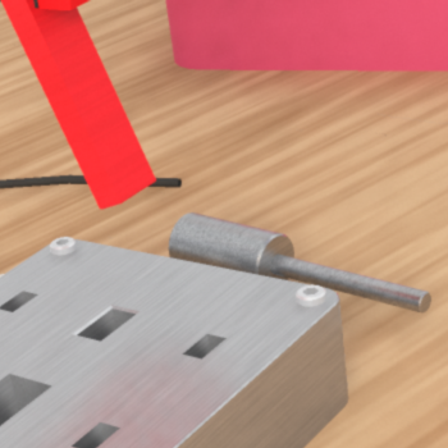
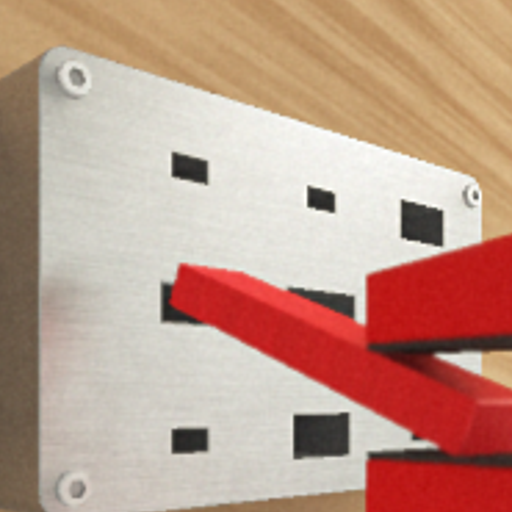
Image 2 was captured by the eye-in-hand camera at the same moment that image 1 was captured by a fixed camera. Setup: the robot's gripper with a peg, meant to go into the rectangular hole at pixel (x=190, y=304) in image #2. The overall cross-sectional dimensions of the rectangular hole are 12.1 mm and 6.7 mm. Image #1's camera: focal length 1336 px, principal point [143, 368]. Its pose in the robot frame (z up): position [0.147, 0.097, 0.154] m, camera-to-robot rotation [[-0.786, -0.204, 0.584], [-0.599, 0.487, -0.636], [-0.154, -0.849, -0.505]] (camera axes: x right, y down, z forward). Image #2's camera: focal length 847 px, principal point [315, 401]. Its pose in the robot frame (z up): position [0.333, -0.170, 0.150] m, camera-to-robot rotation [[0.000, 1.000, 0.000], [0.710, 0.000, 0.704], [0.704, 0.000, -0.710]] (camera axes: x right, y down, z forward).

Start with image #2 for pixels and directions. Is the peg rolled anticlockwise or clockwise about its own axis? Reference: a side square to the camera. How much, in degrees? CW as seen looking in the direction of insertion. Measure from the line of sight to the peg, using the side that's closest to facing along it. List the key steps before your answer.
Across its tip, its midline runs from [200, 306] to [210, 266]
Square to the camera, that would run from [196, 305] to [214, 267]
So it's rolled about 15° anticlockwise
So: 15° anticlockwise
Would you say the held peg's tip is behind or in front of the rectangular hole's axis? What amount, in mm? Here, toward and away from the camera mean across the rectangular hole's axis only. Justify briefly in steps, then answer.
Image #2: tip at [205, 286], rectangular hole at [190, 304]
Image #1: tip at [128, 195], rectangular hole at [106, 322]
Let g be the gap along the axis, d the offset away from image #2's camera, and s the offset downward in image #2
s ≈ -2.6 mm
In image #2 it looks 2.6 mm out along the axis: 0.6 g + 0.8 d + 0.01 s = 2.6
In image #1 it looks 24.5 mm out along the axis: 0.88 g - 0.4 d + 0.25 s = 24.5
Solving: g = 22.4 mm, d = -13.5 mm
So: 13.5 mm in front
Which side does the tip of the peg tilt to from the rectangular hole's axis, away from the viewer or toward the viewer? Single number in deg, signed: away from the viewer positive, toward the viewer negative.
5
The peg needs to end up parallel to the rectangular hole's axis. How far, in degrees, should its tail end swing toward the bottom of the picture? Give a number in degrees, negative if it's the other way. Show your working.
Tip at [205, 286]
50 mm back along its center line: [454, 406]
If it were straight, that would be at [482, 243]
The difference has a component of 156.8 px toward the bottom of the picture
At about 8.95 px/mm, that's 156.8 / 8.95 = 17.5 mm
Its tail end leans asin(17.5 / 50) = 20° that way, so its tip points toward the top of the picture
So: -20
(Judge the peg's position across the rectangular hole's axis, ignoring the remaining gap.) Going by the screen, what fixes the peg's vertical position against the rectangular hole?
Bring it lower
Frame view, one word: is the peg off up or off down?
up
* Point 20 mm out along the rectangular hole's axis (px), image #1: [89, 234]
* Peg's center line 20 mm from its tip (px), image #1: [86, 104]
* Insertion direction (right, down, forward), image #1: [0.15, 0.85, 0.50]
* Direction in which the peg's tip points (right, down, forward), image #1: [0.42, 0.87, 0.25]
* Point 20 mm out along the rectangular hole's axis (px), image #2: [263, 295]
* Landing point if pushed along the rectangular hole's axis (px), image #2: [125, 299]
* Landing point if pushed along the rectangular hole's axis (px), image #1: [145, 292]
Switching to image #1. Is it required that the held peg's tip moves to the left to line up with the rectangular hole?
Yes
